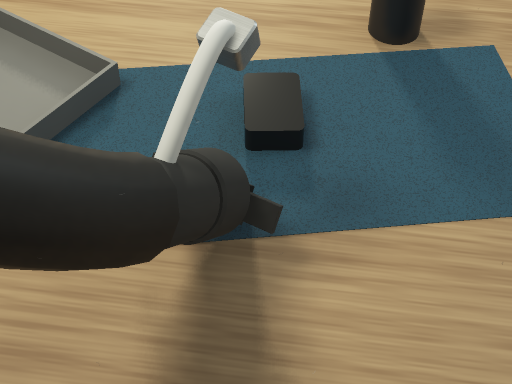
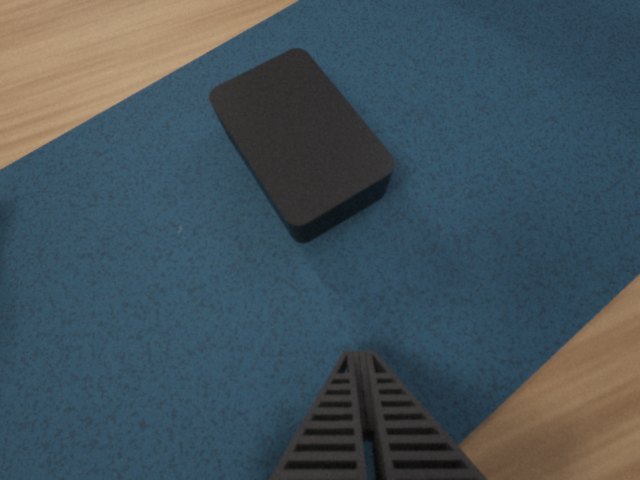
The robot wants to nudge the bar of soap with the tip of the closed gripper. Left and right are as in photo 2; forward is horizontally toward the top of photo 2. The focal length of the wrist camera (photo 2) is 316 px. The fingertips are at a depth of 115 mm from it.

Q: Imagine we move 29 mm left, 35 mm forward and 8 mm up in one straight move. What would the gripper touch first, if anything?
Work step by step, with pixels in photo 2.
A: Path of the gripper's tip: (358, 357) to (279, 259)
Height above the table: 10 mm to 18 mm
Nothing is in the way.
Answer: Nothing

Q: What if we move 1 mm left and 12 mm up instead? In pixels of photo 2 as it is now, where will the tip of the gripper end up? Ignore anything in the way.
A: (358, 357)

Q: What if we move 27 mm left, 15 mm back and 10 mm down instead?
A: (285, 397)
